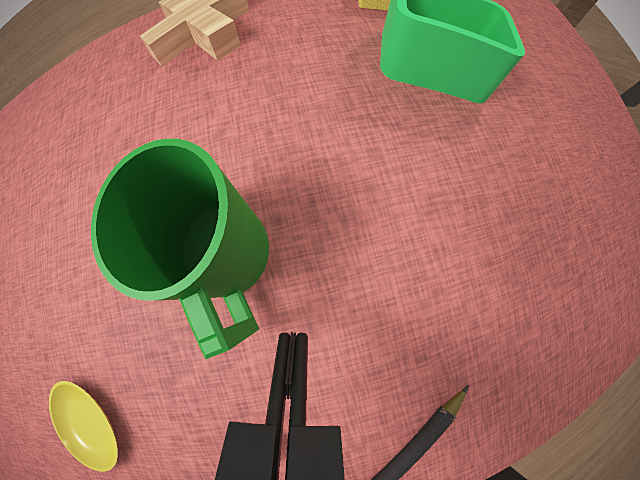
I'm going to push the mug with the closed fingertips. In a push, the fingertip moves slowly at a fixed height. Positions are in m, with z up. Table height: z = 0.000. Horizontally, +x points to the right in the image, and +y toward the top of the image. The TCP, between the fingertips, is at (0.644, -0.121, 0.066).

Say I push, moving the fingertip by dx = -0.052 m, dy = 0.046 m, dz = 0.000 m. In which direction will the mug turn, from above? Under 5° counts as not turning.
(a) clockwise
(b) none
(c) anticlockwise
b

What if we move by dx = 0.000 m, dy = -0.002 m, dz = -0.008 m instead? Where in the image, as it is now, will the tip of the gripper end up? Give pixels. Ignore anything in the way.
(294, 340)

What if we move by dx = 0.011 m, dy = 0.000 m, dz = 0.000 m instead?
(317, 340)
